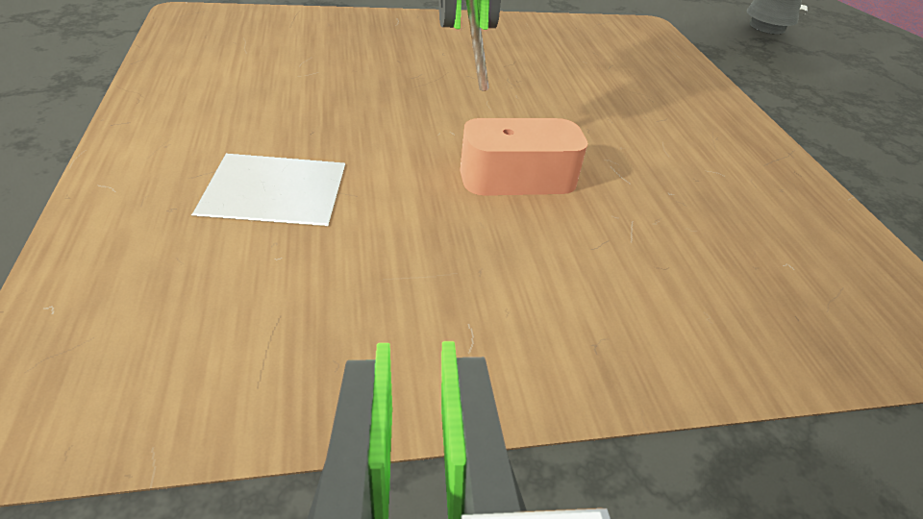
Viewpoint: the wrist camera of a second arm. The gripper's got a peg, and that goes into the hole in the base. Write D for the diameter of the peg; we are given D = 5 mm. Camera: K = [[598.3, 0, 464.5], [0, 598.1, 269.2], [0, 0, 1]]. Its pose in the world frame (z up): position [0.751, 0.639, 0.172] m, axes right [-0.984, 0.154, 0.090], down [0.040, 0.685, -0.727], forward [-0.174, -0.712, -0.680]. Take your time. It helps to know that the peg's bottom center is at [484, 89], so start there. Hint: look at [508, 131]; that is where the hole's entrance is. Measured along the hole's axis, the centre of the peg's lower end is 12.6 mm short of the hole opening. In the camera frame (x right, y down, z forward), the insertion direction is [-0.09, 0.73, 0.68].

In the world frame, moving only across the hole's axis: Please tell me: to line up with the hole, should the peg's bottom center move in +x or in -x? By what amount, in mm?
-x, 10.1 mm

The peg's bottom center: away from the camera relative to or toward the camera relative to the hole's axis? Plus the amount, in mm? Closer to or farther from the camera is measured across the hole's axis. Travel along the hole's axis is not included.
away, 15.2 mm

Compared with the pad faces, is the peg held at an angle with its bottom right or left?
right

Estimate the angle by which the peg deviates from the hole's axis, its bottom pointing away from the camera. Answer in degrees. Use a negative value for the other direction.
2

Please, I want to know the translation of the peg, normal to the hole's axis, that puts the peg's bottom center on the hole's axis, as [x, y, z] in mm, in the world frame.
[-10.1, 18.5, 0.0]

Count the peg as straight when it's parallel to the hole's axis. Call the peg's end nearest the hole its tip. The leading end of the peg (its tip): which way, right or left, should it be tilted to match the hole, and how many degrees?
Left, 14°

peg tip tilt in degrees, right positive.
14

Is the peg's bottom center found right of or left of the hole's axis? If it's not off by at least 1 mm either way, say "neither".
left

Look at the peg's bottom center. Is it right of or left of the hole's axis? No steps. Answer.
left

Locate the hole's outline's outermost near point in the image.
[508, 134]

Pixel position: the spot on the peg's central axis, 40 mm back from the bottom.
[472, 6]

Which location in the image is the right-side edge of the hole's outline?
[514, 132]

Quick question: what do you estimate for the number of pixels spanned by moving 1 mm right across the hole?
2.1

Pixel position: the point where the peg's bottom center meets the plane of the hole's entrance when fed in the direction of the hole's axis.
[481, 112]

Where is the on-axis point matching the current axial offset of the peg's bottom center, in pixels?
[512, 108]
